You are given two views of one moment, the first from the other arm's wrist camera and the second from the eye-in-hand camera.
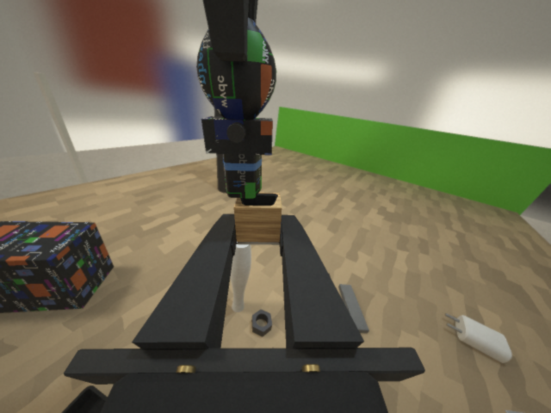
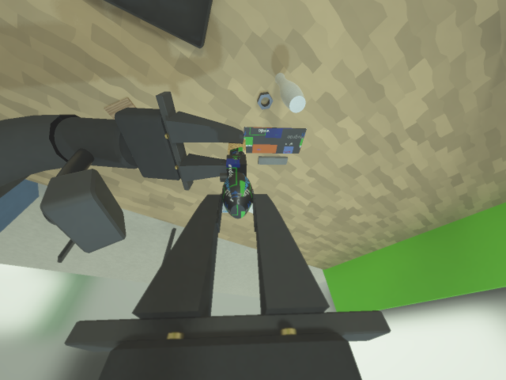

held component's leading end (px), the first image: (243,193)
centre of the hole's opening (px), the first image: (258,199)
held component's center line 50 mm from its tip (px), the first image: (237,72)
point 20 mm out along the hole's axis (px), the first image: (258,161)
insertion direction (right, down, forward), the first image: [-0.03, 0.85, 0.52]
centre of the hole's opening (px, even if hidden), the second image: (237,161)
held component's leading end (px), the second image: (236,156)
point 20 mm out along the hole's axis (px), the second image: (236,174)
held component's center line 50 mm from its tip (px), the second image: (237,195)
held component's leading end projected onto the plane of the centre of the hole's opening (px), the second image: (236,154)
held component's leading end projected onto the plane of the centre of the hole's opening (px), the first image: (243,199)

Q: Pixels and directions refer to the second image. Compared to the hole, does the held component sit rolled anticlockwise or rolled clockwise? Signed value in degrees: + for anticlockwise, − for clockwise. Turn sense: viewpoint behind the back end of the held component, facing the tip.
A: 0.0

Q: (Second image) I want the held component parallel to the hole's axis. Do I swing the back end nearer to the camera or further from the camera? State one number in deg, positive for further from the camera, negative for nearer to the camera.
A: 0.0

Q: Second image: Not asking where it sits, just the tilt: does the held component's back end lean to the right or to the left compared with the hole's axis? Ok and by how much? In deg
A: right, 2.0 deg

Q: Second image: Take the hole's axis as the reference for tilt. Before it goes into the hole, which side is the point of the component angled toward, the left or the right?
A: It's angled toward the left.

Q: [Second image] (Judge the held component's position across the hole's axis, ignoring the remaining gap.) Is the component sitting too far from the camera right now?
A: No

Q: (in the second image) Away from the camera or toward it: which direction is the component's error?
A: Toward the camera.

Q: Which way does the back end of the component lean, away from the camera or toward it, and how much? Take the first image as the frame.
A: Away from the camera, 2.0 degrees.

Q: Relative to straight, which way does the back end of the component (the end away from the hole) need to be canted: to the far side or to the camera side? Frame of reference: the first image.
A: Camera side
